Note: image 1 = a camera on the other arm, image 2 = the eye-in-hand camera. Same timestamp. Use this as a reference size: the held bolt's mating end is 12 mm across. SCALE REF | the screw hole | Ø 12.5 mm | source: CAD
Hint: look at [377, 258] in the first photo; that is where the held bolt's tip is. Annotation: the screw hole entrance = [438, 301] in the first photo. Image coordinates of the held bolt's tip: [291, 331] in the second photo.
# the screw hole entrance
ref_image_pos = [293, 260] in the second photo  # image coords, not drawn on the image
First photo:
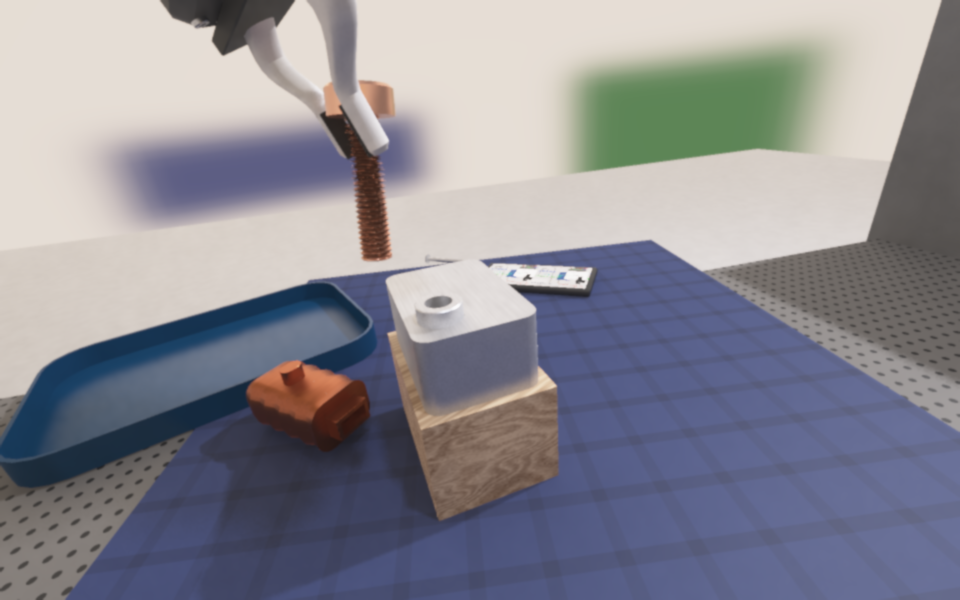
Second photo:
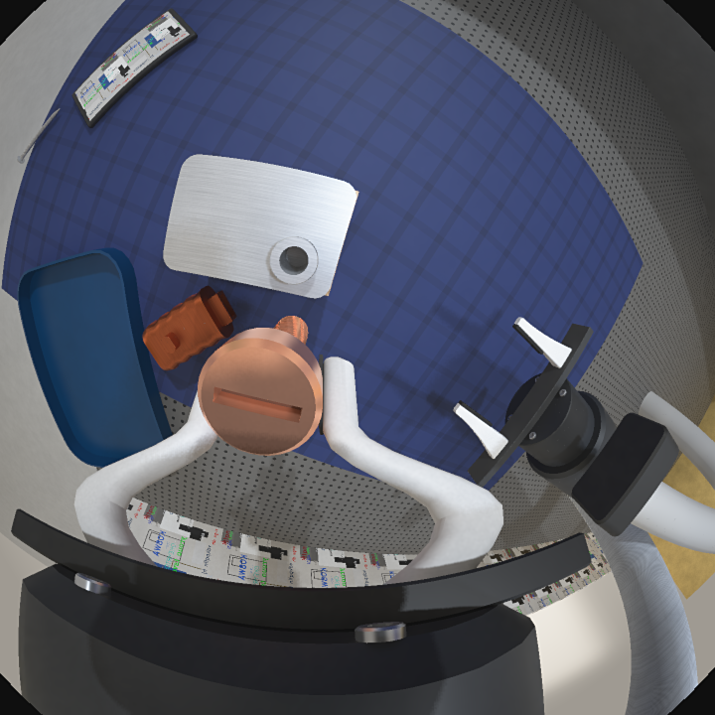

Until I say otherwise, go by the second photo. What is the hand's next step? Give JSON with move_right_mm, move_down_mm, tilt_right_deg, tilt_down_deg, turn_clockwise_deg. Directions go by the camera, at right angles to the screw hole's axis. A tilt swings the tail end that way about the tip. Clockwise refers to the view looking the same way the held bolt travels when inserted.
{"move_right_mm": 0.5, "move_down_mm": -22.8, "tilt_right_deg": 2, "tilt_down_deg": 7, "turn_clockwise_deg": 0}
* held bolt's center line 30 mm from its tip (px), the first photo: [368, 175]
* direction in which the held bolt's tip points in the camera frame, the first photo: [0.02, 0.94, 0.33]
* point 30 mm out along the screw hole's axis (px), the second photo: [288, 268]
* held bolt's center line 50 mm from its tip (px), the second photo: [265, 385]
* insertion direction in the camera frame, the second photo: [-0.14, -0.41, 0.90]
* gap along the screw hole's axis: 26.5 mm
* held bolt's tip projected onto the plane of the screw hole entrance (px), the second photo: [295, 312]
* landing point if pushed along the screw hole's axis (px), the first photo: [389, 319]
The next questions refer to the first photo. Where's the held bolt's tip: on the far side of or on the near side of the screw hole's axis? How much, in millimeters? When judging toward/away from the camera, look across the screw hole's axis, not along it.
near side, 8.9 mm
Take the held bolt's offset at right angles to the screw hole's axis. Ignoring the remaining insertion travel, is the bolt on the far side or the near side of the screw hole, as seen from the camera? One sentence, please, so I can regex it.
It is on the near side.
